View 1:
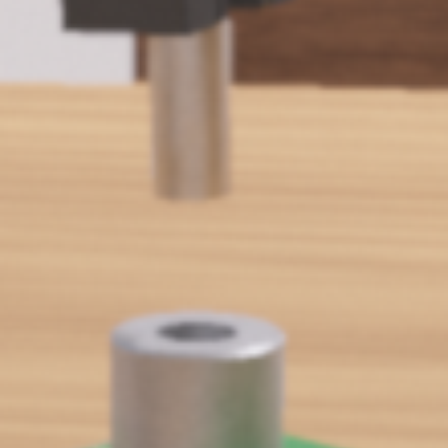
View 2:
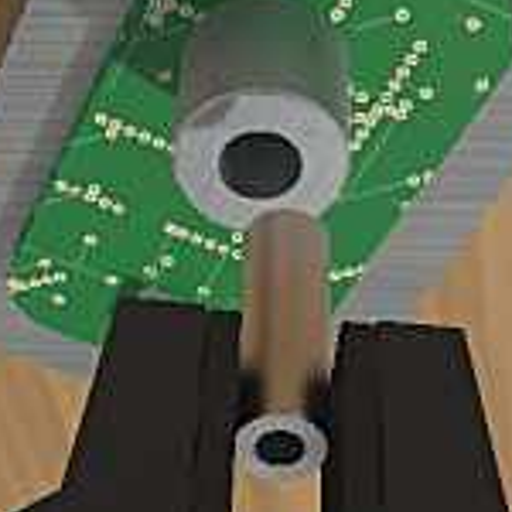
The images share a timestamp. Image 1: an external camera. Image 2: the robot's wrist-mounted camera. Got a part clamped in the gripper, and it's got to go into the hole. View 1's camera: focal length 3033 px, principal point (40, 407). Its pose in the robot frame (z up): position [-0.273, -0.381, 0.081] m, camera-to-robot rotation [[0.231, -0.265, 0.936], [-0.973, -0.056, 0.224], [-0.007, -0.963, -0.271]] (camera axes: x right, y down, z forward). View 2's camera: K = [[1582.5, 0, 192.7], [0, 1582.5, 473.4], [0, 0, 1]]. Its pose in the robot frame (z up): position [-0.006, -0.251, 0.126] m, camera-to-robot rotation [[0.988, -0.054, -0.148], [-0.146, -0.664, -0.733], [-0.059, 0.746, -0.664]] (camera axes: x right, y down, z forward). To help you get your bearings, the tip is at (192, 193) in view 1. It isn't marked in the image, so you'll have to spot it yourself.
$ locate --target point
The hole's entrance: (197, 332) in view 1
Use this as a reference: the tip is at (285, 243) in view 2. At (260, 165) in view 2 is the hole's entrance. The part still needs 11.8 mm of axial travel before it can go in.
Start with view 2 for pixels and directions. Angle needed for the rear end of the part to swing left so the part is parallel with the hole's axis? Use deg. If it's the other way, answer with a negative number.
0.2

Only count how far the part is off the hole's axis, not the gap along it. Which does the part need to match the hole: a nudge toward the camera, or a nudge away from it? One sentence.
It needs a nudge away from the camera.

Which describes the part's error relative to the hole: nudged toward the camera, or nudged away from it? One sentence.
It's nudged toward the camera.

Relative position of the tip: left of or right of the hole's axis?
Right

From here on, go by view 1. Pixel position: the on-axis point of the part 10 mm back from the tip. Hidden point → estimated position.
(189, 79)

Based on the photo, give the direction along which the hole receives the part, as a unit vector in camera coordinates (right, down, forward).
[0.01, 0.96, 0.27]

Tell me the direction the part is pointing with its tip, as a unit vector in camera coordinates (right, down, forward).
[0.04, 0.97, 0.26]

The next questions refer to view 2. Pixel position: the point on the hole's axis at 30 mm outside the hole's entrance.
(247, 417)

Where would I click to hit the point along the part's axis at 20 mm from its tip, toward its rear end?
(280, 417)

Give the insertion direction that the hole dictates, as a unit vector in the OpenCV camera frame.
[0.06, -0.75, 0.66]

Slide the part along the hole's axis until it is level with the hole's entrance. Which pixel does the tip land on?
(288, 154)

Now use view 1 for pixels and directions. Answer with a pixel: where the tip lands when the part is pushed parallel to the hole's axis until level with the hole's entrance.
(191, 324)
